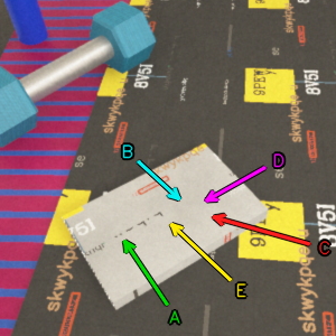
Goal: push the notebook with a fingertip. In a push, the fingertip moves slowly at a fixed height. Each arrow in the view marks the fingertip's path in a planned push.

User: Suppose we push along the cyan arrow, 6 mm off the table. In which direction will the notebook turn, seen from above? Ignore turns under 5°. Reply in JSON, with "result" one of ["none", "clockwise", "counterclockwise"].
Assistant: {"result": "clockwise"}
